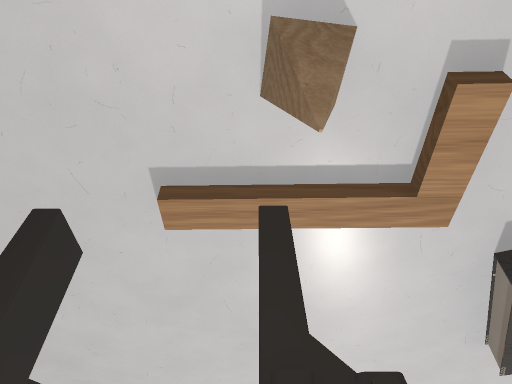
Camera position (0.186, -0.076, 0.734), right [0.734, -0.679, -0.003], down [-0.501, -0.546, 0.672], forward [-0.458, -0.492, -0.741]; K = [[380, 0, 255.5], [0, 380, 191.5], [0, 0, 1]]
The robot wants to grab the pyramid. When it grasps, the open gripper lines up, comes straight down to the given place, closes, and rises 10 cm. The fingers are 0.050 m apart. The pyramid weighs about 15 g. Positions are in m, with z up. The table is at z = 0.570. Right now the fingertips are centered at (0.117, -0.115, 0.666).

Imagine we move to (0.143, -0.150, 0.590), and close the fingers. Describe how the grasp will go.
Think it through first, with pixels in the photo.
Open fingertips: (243, 111) and (360, 109)
Their height above the table: 0.020 m
Way in: clear.
The fingers overlap it by 0.027 m from their tips.
Width at the pads: 0.024 m
Once gripped, the pads press on it about 20° from head-on.
Weight: about 15 g
Center of mass: (308, 77), 0.007 m horizontally from the middle of where it's gripped
The pads can hold that.
Answer: It's held firmly, and lifts cleanly.
